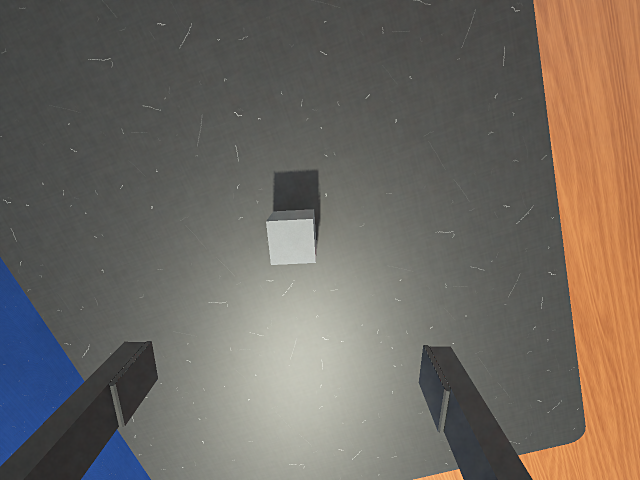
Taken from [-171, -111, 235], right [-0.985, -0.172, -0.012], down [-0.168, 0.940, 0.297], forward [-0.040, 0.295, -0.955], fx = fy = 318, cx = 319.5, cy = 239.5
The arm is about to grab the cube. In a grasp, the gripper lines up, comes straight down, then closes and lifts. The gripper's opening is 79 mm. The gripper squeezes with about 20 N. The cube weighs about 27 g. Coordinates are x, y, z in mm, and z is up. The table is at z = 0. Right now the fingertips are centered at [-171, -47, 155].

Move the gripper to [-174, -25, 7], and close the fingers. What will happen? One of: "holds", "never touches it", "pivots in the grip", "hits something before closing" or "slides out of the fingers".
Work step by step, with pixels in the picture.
Open fingertips: [256, 256] and [359, 257]
Their height above the table: 7 mm
Way in: clear.
The fingers overlap it by 24 mm from their tips.
They meet a corner or a slope.
That's too steep for friction to hold.
Answer: slides out of the fingers

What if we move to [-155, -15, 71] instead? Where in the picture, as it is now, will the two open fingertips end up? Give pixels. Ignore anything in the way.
[200, 306] and [336, 308]

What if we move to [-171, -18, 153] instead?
[156, 428] and [395, 432]
